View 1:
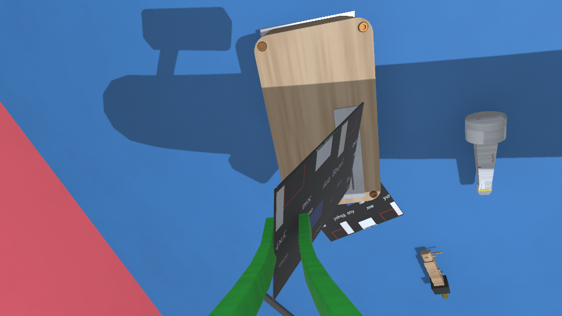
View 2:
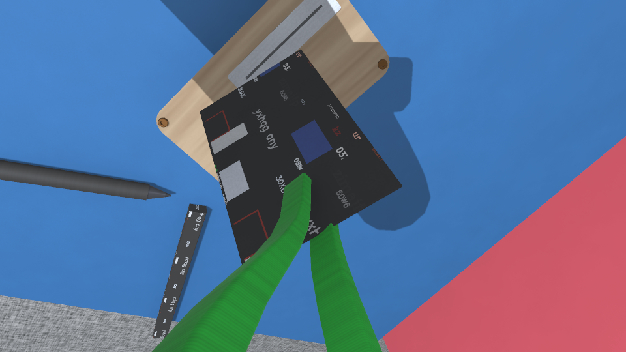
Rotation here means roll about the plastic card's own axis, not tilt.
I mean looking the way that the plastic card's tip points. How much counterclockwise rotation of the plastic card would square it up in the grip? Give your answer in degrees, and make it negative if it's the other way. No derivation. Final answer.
14
